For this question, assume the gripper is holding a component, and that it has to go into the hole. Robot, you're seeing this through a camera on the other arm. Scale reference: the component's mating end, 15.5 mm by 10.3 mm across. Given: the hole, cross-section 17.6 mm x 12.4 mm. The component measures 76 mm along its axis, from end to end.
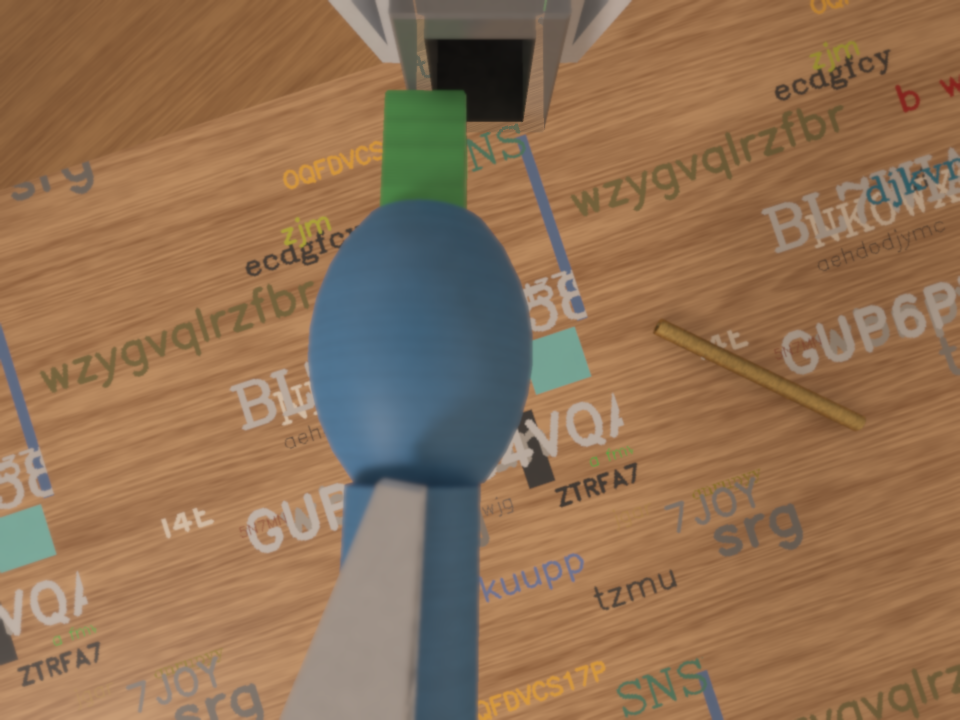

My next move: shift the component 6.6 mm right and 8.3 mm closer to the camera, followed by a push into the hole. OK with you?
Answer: No. Swing the component's tail end 4° farther from the camera, pivoting on its tip. Then make that move, and guide it straight in.
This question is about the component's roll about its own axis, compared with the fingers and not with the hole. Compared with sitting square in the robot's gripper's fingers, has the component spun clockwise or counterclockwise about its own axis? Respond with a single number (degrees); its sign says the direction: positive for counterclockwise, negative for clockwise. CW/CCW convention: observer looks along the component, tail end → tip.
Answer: 0
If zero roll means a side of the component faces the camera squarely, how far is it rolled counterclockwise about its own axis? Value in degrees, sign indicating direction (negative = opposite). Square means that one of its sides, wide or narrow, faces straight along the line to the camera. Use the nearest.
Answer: 6
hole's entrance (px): (480, 85)
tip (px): (430, 124)
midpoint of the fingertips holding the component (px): (419, 467)
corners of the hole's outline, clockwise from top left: (424, 38), (535, 38), (523, 122), (436, 122)
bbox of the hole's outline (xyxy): [424, 38, 535, 122]
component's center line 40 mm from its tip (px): (422, 404)
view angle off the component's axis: 57°
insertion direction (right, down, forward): [0.00, -1.00, 0.09]
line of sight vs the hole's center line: 58°
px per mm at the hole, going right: 7.8
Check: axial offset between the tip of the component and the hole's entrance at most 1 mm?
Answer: yes
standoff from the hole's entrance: 0.8 mm
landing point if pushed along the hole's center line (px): (430, 119)
